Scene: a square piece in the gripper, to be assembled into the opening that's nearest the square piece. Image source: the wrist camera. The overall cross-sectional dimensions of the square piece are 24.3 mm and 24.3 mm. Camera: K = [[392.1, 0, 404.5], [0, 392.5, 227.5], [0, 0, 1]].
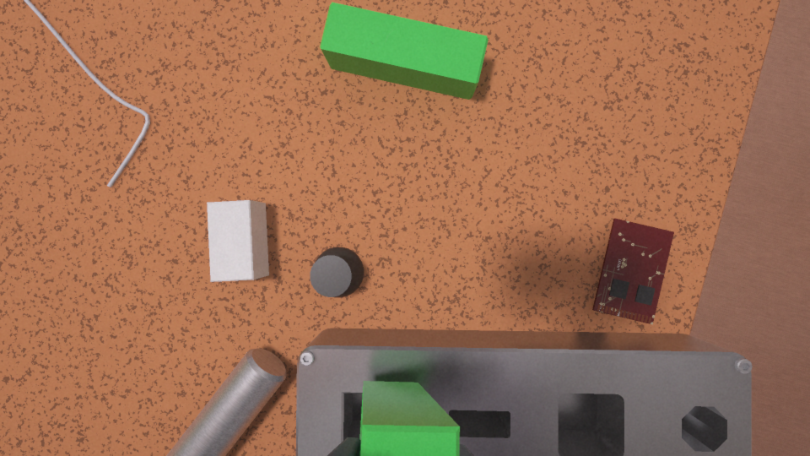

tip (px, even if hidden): (389, 410)
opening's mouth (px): (369, 421)
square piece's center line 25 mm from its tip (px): (393, 424)
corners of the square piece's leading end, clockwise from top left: (365, 383), (414, 384), (413, 438), (362, 437)
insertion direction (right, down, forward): [0.03, 0.01, 1.00]
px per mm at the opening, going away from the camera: 2.1
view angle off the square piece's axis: 12°

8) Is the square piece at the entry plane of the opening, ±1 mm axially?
no
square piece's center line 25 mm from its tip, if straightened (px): (384, 440)
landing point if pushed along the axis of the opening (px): (390, 399)

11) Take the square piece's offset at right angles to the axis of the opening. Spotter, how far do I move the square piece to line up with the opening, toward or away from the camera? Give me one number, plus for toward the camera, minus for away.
-12.2 mm

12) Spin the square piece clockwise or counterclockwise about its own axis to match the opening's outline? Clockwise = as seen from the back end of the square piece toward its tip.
counterclockwise

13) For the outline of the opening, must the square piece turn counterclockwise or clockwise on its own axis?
counterclockwise

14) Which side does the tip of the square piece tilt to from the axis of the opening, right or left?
left

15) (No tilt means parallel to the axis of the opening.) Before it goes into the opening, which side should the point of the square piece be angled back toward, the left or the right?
It should be angled back toward the right.

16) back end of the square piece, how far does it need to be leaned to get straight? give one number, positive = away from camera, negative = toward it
+15°

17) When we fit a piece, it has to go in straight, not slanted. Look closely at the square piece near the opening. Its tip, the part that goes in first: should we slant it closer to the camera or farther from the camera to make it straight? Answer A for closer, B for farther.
A
